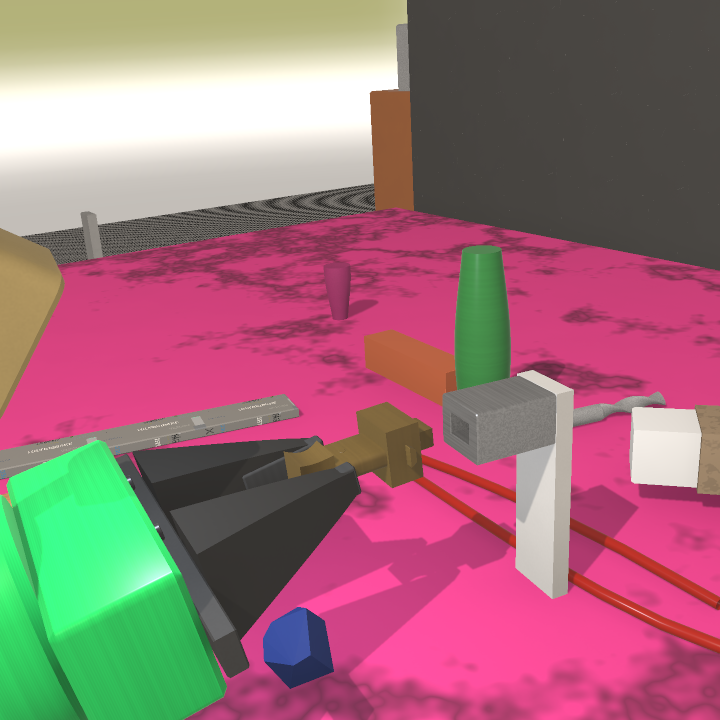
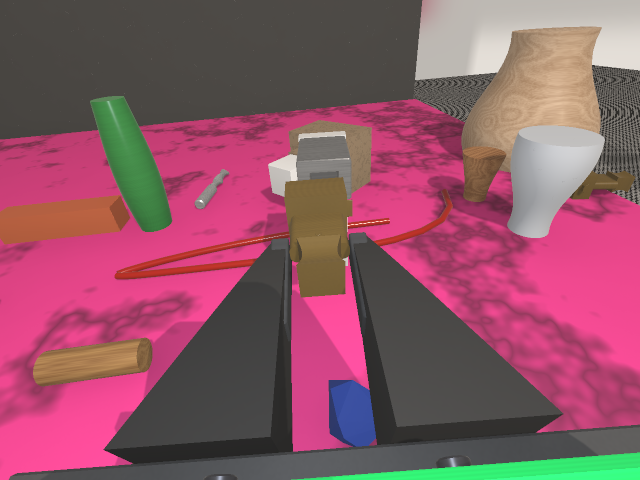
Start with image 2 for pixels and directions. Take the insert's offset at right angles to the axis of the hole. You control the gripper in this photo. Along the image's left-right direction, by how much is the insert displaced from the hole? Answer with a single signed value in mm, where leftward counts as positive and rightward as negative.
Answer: +3.9 mm
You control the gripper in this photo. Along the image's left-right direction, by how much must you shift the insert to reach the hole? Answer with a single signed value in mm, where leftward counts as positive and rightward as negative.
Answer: -3.9 mm
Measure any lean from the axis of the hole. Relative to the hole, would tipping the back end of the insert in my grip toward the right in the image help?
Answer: No
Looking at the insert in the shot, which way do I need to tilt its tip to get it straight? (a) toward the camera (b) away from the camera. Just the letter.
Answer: b
